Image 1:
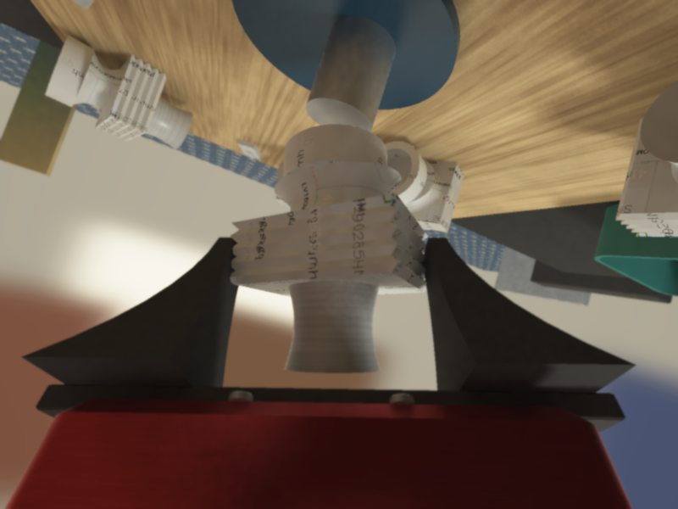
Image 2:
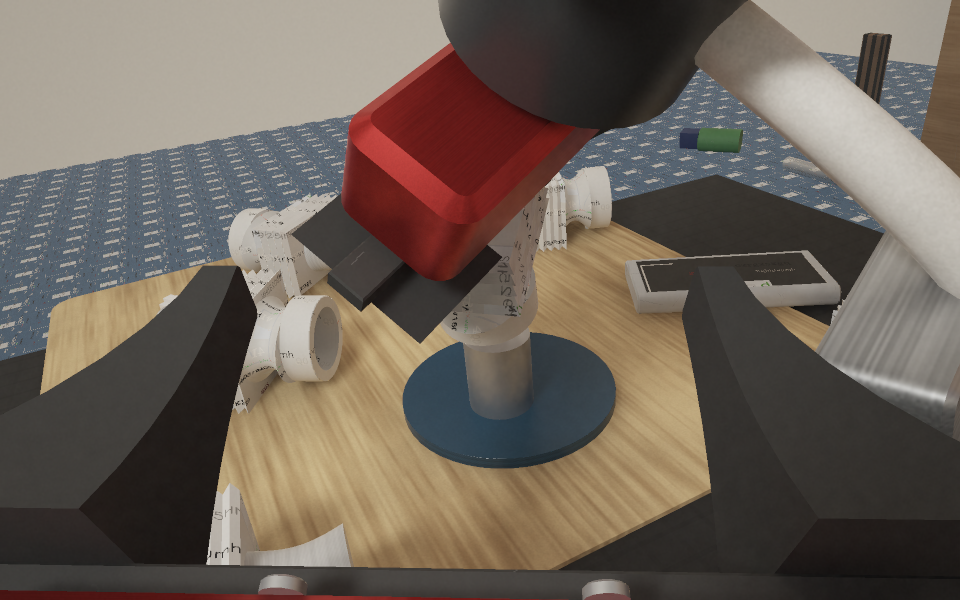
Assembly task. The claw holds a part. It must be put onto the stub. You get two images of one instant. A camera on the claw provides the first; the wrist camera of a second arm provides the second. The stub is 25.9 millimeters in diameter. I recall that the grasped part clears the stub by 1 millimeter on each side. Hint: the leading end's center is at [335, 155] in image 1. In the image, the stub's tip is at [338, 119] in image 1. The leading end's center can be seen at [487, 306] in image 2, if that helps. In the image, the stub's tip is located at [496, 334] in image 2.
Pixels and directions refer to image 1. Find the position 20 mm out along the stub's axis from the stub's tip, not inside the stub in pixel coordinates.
[322, 168]
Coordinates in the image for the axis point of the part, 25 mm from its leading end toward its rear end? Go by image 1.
[334, 218]
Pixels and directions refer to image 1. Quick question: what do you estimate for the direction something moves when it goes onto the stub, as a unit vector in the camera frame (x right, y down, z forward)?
[0.30, -0.95, 0.07]
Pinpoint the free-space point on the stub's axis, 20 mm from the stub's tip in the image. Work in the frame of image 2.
[492, 288]
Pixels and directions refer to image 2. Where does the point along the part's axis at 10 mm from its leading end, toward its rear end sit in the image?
[483, 288]
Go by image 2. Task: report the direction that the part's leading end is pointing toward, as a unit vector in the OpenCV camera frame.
[0.14, 0.67, 0.73]
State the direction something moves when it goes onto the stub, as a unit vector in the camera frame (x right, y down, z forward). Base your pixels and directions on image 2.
[0.09, 0.88, 0.47]
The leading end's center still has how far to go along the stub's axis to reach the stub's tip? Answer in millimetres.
13.6 mm
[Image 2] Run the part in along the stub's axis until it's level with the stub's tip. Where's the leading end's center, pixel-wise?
[490, 337]
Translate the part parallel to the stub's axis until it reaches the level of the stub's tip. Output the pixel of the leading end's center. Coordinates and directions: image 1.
[346, 121]
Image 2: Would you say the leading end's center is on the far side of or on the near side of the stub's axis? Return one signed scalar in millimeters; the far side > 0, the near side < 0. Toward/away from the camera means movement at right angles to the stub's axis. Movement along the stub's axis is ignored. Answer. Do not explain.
-2.0
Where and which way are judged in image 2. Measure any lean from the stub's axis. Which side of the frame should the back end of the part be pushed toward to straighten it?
Right
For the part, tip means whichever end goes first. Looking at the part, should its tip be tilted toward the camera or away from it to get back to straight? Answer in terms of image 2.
toward
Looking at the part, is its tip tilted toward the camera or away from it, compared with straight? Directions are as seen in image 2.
away
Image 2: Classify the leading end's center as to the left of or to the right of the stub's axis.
Left
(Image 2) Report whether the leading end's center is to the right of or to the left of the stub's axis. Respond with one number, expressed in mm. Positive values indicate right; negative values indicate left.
-2.2
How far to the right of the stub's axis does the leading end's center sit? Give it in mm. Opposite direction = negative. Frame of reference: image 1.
3.0
